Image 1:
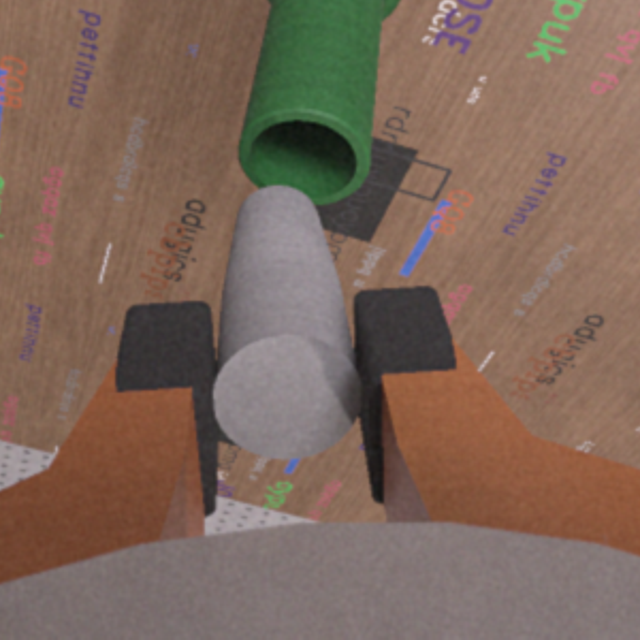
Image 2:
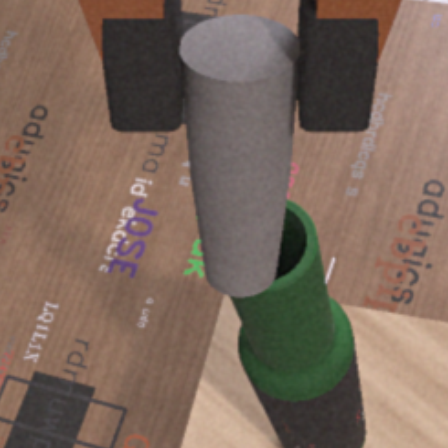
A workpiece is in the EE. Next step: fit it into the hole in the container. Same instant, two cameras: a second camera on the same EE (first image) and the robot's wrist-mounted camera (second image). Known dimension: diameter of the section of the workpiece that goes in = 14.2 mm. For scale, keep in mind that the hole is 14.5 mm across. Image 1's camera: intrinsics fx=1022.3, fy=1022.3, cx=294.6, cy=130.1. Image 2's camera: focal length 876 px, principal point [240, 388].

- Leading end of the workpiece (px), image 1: [277, 223]
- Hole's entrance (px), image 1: [303, 160]
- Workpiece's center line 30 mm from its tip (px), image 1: [285, 349]
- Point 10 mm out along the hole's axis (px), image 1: [294, 214]
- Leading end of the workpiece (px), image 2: [240, 271]
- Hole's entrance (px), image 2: [263, 242]
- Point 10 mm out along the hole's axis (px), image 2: [254, 212]
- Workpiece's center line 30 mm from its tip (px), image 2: [240, 107]
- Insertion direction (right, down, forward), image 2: [0.17, 0.31, 0.94]
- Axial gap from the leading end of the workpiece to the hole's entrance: 4.9 mm
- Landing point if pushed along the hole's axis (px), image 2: [245, 284]
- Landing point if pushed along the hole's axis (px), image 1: [281, 197]
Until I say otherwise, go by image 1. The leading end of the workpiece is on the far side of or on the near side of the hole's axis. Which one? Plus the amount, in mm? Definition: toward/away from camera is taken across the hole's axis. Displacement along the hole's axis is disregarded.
Far side, 7.7 mm
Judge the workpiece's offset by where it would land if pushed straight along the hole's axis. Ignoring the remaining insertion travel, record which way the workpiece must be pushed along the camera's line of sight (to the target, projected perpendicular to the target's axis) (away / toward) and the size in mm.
Toward, 7.7 mm
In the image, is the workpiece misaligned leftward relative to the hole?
Yes
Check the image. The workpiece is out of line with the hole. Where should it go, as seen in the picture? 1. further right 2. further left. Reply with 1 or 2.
1
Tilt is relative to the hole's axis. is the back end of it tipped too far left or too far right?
right
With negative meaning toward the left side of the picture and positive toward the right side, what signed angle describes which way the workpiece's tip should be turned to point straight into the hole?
+6°
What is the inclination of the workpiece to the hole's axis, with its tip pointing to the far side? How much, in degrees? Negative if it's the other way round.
21
